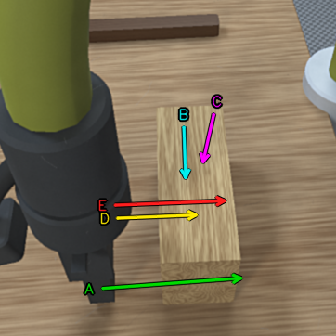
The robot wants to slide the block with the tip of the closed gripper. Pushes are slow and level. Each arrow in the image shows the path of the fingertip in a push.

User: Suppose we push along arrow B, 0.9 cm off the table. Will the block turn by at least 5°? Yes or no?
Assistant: No
